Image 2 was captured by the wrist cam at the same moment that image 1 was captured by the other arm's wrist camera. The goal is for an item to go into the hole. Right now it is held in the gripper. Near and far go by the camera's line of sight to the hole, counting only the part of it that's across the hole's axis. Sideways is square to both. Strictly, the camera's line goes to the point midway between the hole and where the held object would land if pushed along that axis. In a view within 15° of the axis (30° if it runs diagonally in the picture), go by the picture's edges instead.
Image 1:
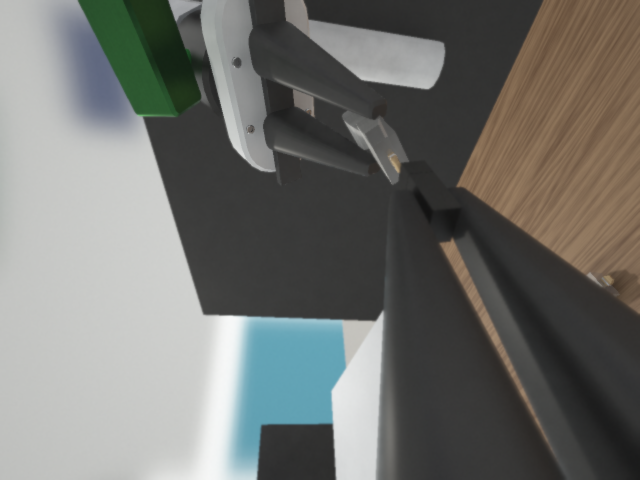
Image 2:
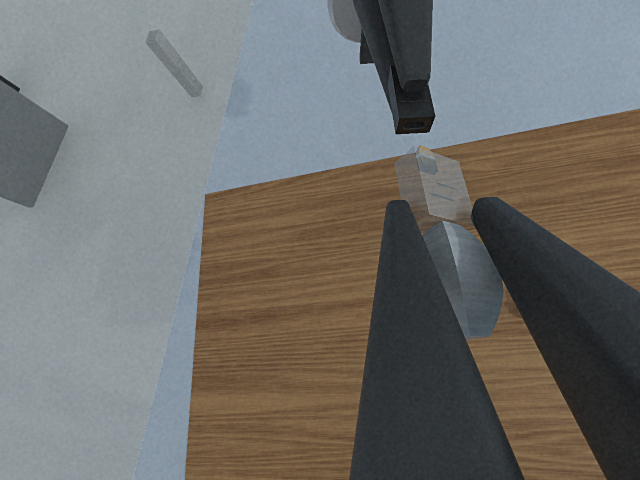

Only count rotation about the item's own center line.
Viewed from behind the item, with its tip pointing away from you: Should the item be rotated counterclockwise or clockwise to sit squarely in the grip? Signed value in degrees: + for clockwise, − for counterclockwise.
-29
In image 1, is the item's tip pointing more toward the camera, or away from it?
toward
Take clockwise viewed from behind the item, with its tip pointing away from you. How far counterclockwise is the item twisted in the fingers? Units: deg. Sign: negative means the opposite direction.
-29
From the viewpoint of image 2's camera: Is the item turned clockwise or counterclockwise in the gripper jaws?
clockwise
